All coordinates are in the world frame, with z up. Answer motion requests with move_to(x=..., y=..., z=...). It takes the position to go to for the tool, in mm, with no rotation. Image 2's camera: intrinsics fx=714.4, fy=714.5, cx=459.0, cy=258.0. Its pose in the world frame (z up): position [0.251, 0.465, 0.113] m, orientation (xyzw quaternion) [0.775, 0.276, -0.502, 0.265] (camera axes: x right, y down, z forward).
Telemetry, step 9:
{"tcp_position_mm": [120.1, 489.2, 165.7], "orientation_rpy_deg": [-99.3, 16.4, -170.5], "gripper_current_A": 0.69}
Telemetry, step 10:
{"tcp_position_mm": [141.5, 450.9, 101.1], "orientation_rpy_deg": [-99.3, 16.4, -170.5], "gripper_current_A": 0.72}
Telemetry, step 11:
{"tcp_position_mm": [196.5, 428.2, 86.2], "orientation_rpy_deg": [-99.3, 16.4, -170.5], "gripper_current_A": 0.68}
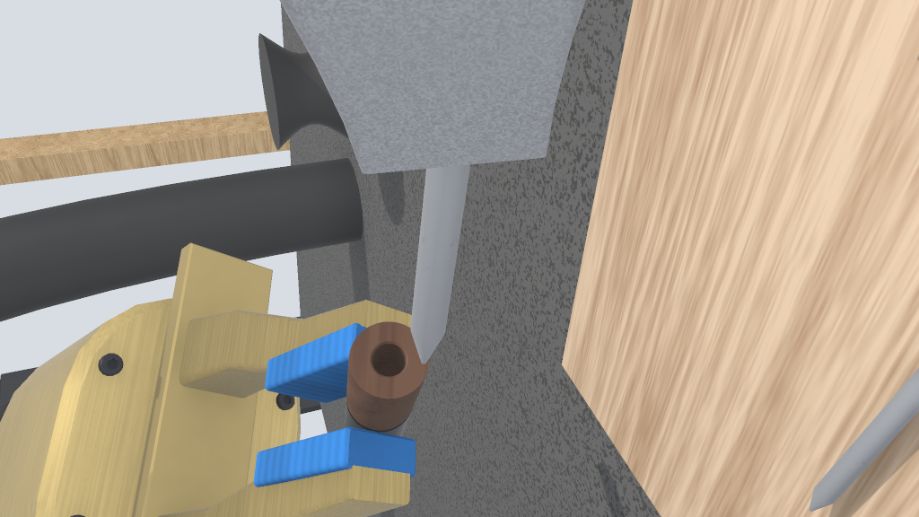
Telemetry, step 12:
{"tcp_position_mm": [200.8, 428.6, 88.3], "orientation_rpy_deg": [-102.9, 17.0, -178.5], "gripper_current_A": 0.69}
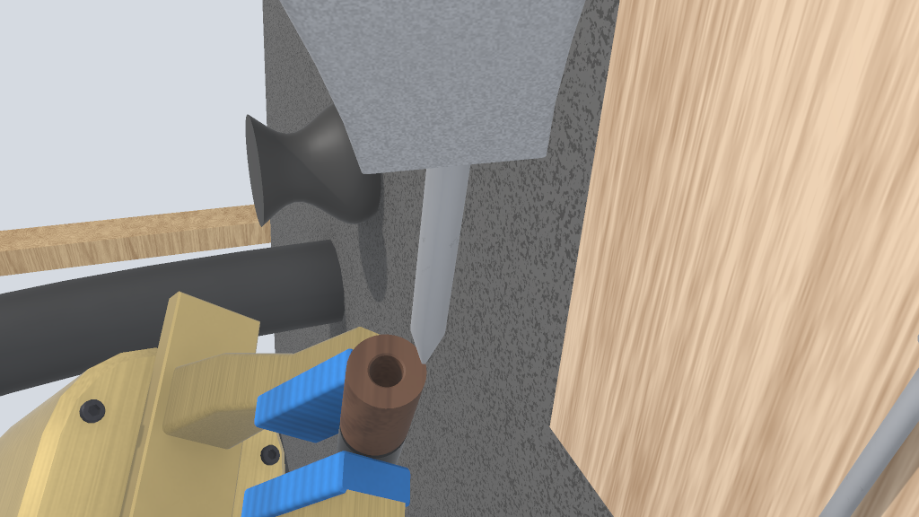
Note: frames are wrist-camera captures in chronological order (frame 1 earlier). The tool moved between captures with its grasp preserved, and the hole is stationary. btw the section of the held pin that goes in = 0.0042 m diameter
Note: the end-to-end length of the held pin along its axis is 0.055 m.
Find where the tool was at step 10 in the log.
[141.5, 450.9, 101.1]

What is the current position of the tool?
[200.8, 428.6, 88.3]

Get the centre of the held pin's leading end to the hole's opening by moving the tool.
move_to(x=193.9, y=418.3, z=90.2)

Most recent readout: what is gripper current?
0.69 A
